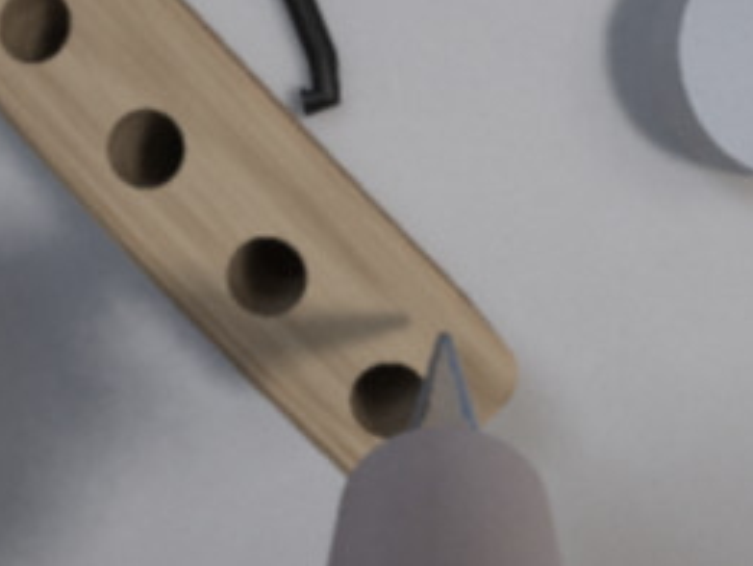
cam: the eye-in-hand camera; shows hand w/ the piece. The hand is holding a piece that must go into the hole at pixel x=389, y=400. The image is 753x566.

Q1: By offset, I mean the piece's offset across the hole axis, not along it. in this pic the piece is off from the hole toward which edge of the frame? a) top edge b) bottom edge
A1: a
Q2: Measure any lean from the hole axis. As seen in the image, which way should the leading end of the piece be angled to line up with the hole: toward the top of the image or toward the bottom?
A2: bottom
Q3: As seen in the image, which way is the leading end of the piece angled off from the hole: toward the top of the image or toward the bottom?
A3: top
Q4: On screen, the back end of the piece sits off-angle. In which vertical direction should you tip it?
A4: Up
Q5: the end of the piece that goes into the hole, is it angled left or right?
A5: right
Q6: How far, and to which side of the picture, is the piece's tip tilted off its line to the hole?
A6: 5° to the right
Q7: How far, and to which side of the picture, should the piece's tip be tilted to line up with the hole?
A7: 5° to the left
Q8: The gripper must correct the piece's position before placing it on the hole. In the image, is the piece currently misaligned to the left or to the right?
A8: To the right
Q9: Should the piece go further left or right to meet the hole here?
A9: left
